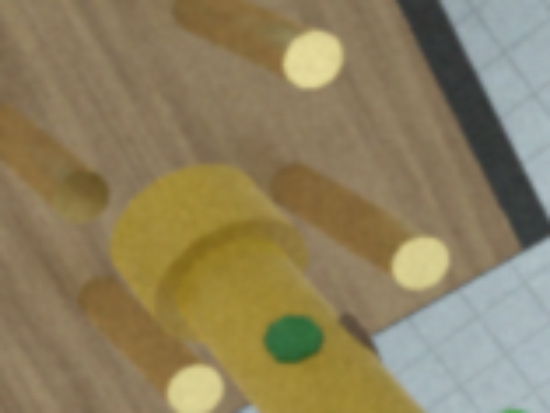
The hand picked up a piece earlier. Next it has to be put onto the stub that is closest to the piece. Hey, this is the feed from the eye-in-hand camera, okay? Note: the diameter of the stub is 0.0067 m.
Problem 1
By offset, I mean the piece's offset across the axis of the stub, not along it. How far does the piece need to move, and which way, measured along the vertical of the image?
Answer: 0.7 mm toward the bottom

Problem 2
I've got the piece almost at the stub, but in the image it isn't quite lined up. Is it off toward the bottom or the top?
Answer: top

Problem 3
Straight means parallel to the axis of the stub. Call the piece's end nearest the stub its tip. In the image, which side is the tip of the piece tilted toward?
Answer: Left

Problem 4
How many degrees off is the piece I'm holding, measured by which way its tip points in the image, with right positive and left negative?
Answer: -9°

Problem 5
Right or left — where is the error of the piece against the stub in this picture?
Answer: Right

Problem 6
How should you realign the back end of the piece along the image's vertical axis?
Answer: Tilt it up
